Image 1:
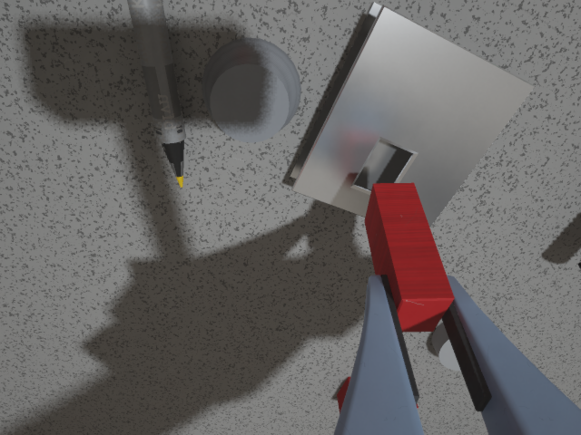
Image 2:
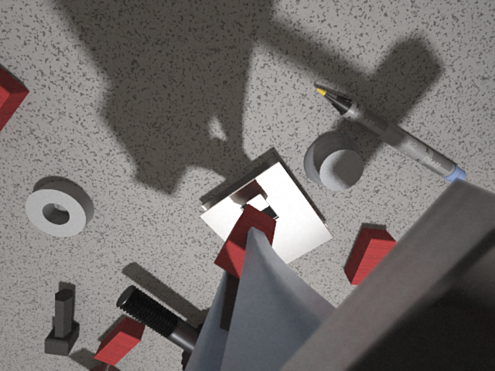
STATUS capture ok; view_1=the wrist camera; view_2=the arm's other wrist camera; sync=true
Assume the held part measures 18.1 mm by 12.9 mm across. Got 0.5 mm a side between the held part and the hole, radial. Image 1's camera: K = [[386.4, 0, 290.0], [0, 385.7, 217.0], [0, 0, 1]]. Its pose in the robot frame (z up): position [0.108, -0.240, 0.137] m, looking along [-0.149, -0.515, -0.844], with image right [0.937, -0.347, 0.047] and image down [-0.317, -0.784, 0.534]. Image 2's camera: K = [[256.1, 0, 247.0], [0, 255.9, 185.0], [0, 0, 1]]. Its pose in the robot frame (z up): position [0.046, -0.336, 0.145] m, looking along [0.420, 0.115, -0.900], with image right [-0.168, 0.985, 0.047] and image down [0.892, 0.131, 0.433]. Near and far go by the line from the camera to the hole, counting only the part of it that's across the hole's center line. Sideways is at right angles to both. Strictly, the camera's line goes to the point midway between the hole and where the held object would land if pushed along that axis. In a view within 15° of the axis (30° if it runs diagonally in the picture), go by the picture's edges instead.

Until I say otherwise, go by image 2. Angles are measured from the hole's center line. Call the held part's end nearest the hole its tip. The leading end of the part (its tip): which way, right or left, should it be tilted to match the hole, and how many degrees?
Left, 12.1°

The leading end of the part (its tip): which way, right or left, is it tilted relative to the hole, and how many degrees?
Right, 12.1°
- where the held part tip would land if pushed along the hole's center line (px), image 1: (377,182)

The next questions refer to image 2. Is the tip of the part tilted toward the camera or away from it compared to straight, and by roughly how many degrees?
Away from the camera, 10.9°

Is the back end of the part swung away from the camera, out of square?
No
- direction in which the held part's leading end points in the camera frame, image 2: [0.19, -0.28, 0.94]
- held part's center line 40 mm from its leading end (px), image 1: (417,312)
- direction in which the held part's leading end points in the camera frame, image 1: [-0.03, -0.75, 0.66]
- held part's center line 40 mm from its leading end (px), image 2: (240,262)
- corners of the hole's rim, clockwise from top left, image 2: (241,207), (260,195), (278,217), (259,228)
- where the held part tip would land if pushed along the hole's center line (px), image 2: (254,207)
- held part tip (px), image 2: (256,220)
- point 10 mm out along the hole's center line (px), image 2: (261,221)
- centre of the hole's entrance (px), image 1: (383,170)
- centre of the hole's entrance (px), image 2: (259,212)

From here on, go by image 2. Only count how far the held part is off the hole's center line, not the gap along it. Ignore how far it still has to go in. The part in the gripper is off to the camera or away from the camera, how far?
To the camera, 4 mm.

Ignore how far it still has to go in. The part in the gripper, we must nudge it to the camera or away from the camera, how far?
Away from the camera, 4 mm.

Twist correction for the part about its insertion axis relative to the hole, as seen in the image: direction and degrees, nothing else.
clockwise 23.9°

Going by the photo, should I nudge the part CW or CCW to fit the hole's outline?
Nudge it 23.9° CW.
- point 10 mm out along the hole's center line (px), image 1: (391,183)
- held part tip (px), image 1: (387,202)

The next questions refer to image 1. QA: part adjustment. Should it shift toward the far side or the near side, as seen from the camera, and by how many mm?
Near side, 3 mm
